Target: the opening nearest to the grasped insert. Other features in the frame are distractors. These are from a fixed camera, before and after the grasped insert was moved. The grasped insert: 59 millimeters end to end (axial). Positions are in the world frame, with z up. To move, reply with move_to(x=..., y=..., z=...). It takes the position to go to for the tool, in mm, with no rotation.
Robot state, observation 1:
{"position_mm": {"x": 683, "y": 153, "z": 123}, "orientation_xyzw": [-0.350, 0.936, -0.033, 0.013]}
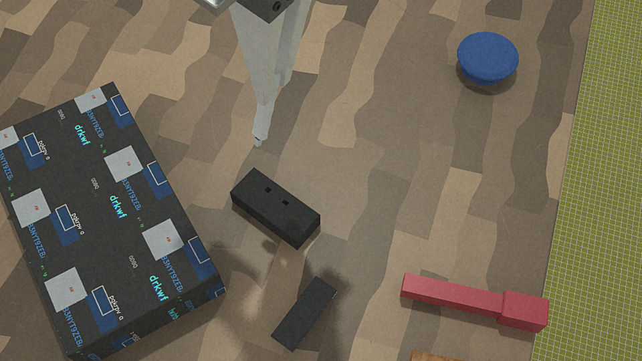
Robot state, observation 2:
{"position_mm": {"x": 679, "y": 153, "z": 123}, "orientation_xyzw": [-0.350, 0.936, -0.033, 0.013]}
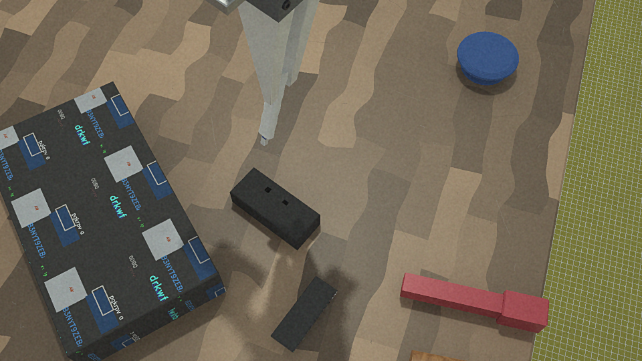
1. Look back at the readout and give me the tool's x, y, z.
{"x": 679, "y": 153, "z": 123}
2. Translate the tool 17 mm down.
move_to(x=679, y=153, z=106)
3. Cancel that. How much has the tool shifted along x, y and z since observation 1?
{"x": -4, "y": 0, "z": 0}
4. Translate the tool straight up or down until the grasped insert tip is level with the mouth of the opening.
move_to(x=679, y=153, z=56)
